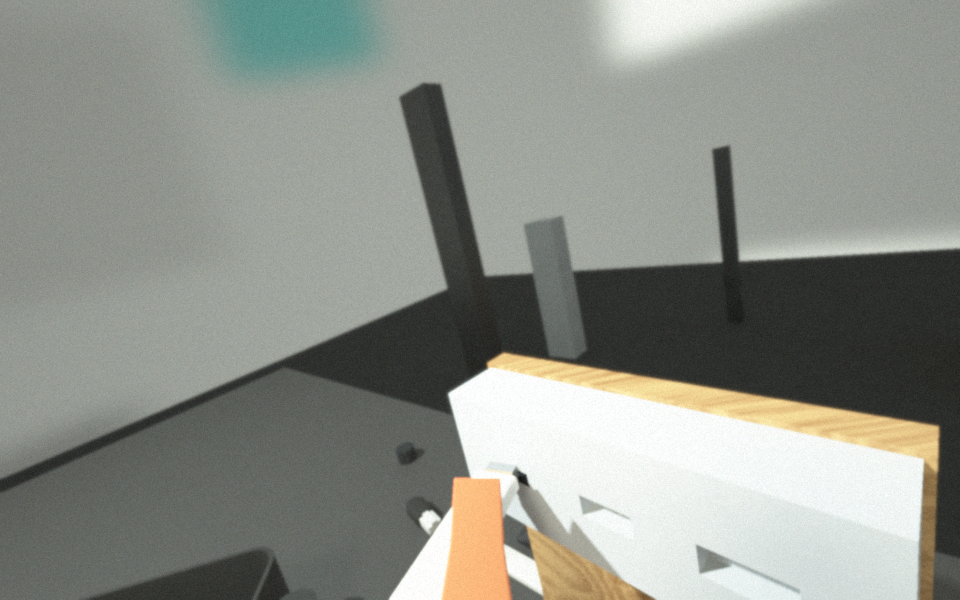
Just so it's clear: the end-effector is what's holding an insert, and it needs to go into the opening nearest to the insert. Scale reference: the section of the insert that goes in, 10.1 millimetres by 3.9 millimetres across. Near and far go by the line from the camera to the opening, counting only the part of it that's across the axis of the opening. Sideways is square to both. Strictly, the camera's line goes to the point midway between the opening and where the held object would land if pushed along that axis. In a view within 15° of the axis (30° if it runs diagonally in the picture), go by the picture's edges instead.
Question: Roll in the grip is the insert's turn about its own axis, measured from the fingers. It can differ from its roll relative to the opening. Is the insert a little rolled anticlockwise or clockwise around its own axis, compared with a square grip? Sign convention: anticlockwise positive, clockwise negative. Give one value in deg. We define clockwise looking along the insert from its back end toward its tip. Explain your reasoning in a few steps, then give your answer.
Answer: Across its tip, its midline runs from [492, 466] to [517, 469]
Square in the fingers, that would run from [491, 462] to [517, 473]
So it's rolled about 19° anticlockwise
Final answer: 19
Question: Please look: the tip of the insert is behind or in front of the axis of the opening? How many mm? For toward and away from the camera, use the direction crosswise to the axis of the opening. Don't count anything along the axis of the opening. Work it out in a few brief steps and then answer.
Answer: Tip at [504, 467], opening at [515, 475]
Gap along the axis ≈ 1.7 mm
Pushed straight in, it lands at [507, 464]
Its miss has a component of 0.2 px away from the viewer
Scale that way ≈ 1.51 px/mm
Offset = 0.2 / 1.51 = 0.1 mm
Final answer: Behind, 0.1 mm
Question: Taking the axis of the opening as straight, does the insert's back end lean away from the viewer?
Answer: No
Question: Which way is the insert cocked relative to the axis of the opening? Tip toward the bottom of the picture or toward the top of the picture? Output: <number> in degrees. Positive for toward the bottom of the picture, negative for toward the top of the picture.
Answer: -14
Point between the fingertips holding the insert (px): [477, 502]
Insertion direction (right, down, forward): [0.71, -0.32, 0.63]
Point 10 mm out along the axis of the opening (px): [495, 493]
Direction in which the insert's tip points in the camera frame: [0.45, -0.33, 0.83]
